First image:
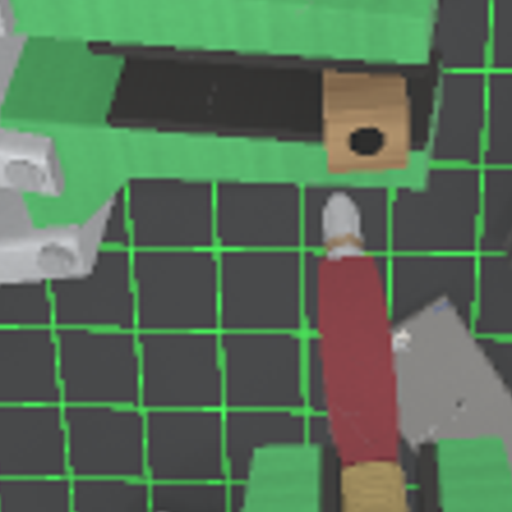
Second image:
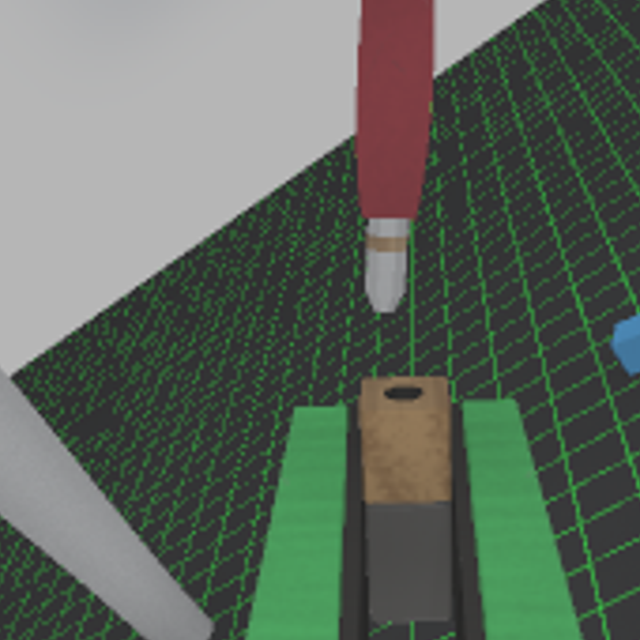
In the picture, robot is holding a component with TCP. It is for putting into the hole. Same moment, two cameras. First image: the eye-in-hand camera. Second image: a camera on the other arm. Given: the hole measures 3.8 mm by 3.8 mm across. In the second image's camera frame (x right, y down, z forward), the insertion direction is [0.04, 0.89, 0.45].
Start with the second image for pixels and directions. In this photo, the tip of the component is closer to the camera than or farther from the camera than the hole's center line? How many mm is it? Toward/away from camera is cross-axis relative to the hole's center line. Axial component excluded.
3.2 mm closer
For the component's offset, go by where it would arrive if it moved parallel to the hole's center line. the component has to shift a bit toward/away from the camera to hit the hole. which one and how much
away, 3.2 mm
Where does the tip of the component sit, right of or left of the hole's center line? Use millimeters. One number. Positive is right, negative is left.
-1.6
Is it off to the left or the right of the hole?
left
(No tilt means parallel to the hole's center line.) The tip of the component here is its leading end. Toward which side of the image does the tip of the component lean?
Left
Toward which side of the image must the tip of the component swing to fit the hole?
Right
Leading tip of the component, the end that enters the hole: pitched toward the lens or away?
Toward the lens
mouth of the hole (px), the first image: (367, 141)
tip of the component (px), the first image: (338, 199)
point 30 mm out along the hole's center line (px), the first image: (382, 376)
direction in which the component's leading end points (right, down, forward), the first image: [-0.09, -0.91, 0.40]
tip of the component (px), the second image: (384, 310)
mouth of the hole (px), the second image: (404, 392)
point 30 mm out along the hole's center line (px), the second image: (394, 61)
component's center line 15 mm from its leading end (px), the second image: (392, 137)
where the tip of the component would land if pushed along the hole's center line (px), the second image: (387, 406)
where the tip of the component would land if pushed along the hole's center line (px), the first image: (335, 131)
